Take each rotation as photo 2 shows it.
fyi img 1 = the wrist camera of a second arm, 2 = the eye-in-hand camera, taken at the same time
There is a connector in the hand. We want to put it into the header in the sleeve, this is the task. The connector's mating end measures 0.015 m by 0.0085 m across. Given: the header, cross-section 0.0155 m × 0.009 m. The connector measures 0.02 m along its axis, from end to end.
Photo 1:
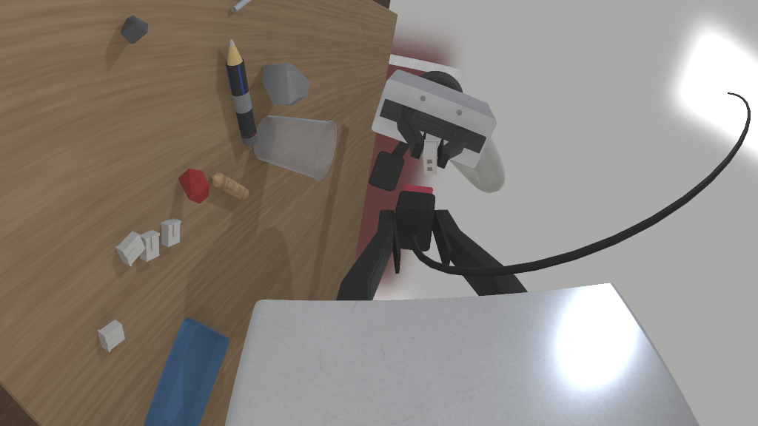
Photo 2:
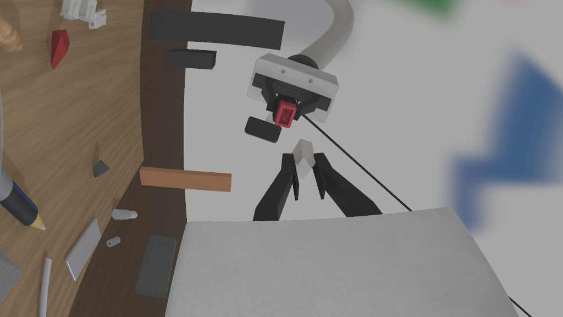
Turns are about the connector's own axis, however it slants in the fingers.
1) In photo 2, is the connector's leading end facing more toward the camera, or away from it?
away

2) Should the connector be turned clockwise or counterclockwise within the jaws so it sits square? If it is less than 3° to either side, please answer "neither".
counterclockwise
